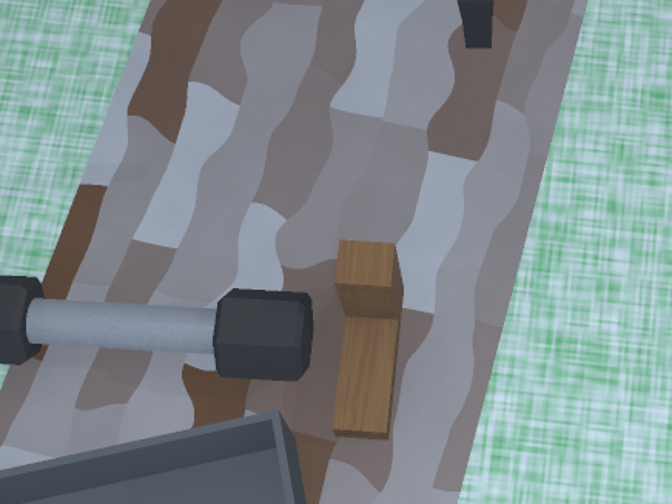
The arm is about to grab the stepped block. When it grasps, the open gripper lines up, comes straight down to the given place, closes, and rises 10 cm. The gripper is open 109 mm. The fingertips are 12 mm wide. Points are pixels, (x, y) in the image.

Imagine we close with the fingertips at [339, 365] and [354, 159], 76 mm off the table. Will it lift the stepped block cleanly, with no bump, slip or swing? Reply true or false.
false
